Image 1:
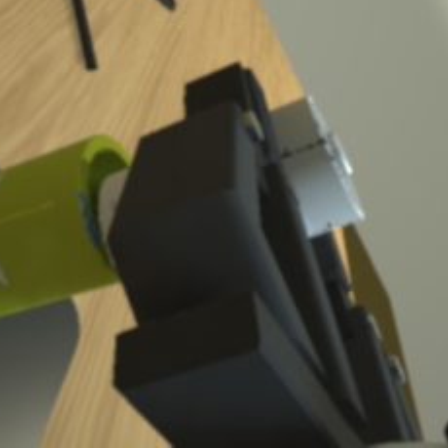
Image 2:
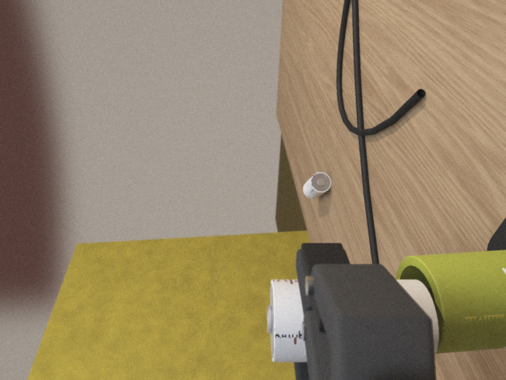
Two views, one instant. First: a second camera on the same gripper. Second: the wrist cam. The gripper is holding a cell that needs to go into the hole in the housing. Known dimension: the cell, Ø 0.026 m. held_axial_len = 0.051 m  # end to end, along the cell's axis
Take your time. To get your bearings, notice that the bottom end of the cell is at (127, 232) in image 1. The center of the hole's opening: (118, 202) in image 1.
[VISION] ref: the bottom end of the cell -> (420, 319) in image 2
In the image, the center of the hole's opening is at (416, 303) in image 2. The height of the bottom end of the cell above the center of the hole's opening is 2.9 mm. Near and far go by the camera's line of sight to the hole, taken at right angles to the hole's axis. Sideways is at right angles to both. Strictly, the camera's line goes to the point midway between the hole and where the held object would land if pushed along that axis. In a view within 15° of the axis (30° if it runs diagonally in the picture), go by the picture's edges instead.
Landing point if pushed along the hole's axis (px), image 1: (116, 236)
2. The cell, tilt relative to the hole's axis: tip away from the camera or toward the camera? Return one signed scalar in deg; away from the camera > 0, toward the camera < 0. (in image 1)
-4
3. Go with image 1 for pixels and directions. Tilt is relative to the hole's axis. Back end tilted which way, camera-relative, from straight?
Away from the camera.
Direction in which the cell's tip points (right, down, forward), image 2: [1.00, 0.00, 0.00]
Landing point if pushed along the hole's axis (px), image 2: (428, 318)
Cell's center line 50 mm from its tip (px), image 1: (336, 153)
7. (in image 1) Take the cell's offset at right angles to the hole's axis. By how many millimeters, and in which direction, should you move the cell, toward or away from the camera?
5.0 mm away from the camera
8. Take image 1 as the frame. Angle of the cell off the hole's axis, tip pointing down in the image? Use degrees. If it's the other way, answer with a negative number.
+3
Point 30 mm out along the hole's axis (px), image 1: (232, 165)
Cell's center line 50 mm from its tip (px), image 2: (271, 319)
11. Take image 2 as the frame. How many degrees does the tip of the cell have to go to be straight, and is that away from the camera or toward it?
3°, away from the camera
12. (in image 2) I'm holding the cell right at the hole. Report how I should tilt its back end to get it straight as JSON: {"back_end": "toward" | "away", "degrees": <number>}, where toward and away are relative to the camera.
{"back_end": "toward", "degrees": 3}
